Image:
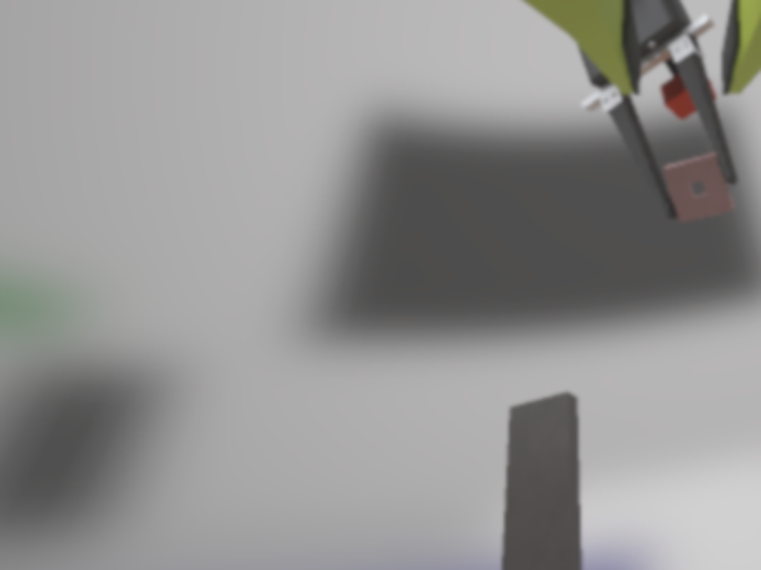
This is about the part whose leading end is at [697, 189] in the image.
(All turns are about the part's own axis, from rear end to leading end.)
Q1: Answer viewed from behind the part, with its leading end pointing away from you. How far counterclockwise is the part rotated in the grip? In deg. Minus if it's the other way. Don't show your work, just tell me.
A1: +16.1
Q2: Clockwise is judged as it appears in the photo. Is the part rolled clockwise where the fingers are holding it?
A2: Yes
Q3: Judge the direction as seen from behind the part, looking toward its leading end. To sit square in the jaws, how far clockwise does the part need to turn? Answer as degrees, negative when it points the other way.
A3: +16.1
